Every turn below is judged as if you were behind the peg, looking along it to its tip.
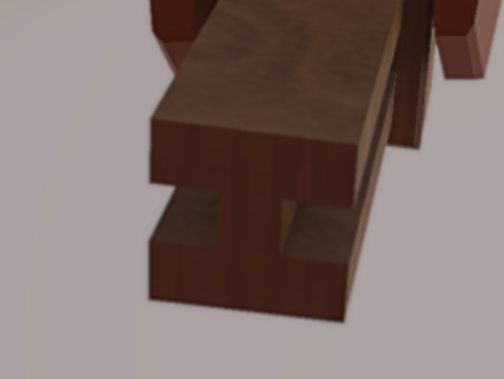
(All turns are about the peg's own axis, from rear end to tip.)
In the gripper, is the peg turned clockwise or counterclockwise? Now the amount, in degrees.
10° counterclockwise
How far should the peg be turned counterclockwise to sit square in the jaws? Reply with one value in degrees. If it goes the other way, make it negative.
-10
